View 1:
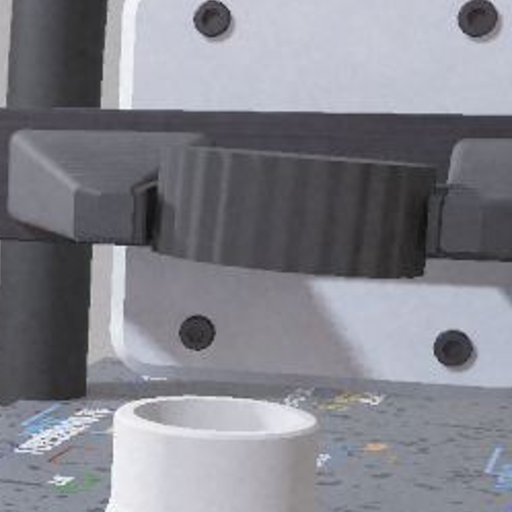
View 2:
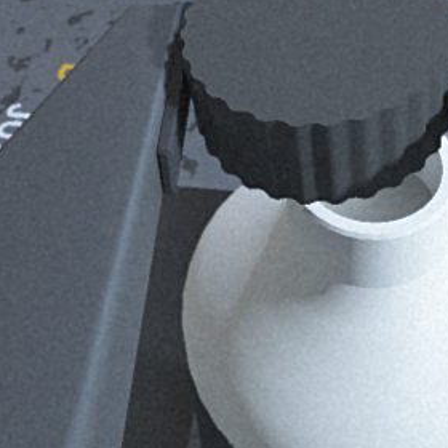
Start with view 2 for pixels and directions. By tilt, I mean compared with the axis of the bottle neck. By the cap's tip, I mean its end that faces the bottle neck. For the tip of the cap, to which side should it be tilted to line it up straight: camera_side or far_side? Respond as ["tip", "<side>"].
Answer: ["tip", "camera_side"]
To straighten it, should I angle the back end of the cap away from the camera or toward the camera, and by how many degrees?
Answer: Away from the camera, 2 degrees
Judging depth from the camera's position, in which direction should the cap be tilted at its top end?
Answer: Away from the camera's position
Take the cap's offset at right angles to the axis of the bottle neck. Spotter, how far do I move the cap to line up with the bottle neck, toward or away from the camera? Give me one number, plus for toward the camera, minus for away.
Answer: -4.9 mm
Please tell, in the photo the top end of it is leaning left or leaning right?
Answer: left
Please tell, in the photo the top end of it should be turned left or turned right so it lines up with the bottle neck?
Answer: right
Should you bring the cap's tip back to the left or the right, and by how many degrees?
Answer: The left, 3°
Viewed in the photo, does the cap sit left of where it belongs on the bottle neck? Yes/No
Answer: Yes
